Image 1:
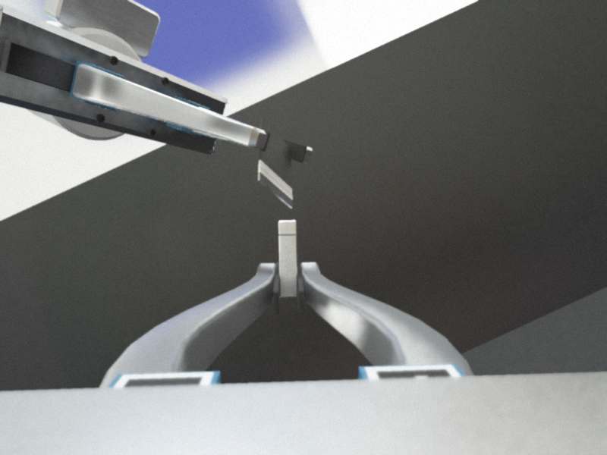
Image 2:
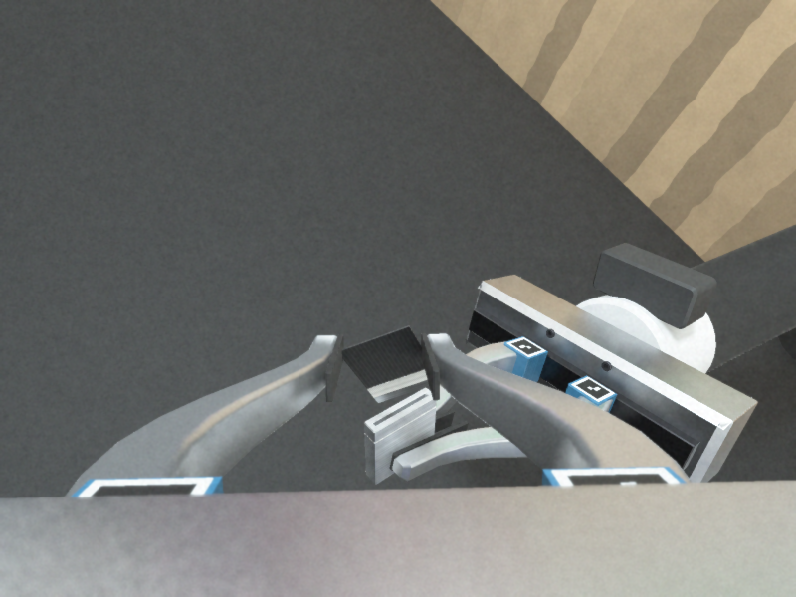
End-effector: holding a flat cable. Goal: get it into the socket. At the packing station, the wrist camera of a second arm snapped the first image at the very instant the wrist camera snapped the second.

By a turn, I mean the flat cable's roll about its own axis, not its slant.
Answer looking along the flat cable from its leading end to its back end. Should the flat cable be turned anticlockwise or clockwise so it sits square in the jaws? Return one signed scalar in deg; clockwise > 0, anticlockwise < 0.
-7
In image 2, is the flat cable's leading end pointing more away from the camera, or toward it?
away
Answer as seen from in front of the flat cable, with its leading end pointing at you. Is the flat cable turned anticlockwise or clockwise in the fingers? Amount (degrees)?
7 degrees clockwise
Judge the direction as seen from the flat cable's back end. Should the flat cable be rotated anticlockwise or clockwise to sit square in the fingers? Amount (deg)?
7 degrees clockwise
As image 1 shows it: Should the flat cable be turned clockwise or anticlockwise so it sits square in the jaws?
anticlockwise
